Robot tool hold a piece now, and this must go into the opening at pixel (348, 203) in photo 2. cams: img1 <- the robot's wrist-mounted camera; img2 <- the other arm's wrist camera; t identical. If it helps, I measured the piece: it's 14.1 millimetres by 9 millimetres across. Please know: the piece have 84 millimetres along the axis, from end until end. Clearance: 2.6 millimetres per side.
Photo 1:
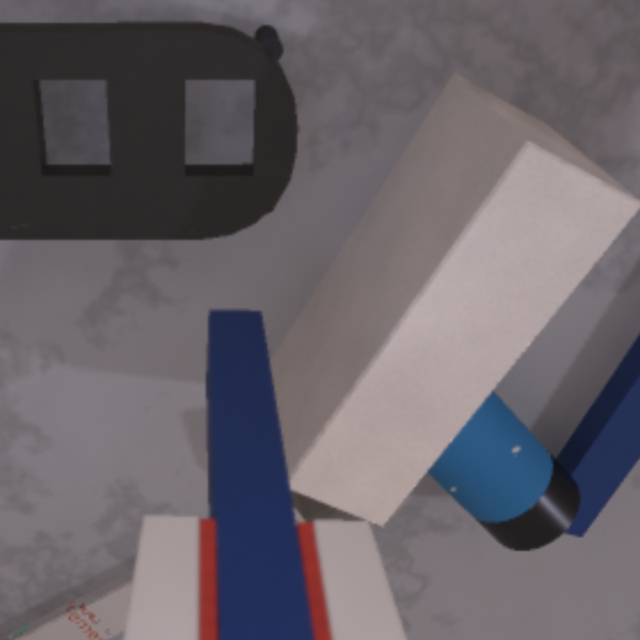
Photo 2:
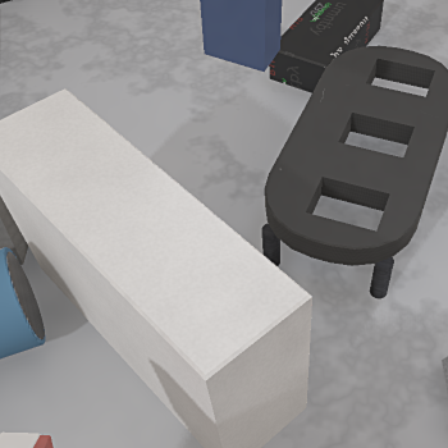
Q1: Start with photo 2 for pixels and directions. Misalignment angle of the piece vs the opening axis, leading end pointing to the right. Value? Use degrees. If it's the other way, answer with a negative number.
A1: -3

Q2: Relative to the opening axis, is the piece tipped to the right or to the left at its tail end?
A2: right

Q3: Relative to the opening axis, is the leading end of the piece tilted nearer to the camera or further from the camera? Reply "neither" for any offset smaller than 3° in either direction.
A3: neither

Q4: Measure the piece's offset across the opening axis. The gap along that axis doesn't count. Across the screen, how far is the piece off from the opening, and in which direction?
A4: 26.1 mm to the left

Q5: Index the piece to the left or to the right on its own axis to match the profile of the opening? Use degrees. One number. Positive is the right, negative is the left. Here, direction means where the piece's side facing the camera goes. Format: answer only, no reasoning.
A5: 2

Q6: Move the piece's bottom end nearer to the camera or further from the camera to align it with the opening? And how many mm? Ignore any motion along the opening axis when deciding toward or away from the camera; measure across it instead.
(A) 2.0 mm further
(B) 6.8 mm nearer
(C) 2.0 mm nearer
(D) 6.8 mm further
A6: B

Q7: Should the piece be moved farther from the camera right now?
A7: No
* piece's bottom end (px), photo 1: (233, 346)
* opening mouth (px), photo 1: (220, 128)
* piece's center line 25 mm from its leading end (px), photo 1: (239, 424)
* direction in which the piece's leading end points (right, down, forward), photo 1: [0.00, -0.44, 0.90]
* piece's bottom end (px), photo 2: (242, 52)
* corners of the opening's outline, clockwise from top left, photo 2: (322, 176), (390, 193), (376, 231), (305, 212)
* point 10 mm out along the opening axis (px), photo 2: (351, 175)
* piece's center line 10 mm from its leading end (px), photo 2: (241, 8)
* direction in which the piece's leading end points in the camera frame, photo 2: [-0.06, 0.54, 0.84]
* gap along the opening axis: 39.1 mm
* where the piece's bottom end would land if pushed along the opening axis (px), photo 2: (252, 183)
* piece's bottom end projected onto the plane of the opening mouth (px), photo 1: (227, 252)

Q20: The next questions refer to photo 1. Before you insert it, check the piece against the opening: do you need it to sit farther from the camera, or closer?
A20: Closer

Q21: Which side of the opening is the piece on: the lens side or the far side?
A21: the far side

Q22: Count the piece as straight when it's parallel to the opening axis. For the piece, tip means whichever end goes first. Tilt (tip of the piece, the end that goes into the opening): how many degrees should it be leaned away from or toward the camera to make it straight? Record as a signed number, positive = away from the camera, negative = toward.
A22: -3°

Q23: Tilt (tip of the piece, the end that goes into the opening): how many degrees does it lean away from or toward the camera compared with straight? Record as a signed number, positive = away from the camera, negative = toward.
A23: 3°
